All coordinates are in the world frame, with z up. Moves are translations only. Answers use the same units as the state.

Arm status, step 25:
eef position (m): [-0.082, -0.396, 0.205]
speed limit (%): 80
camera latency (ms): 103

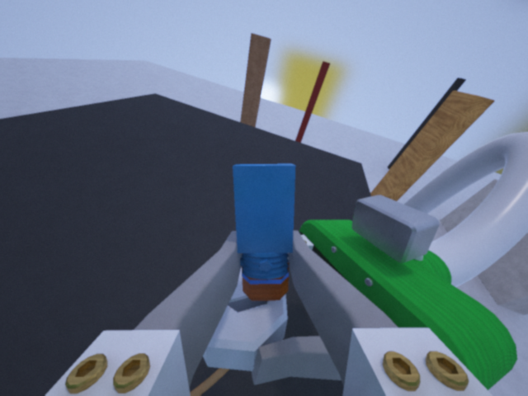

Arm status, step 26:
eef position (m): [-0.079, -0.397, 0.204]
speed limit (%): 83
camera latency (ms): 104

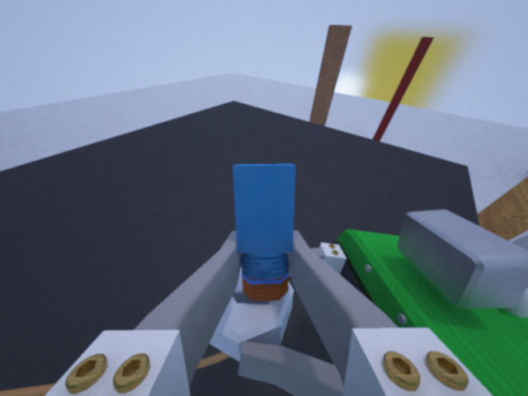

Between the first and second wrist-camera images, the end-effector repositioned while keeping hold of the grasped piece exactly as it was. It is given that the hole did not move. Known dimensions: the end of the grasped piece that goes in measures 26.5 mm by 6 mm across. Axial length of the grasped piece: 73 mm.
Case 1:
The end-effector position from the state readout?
[-0.079, -0.397, 0.204]
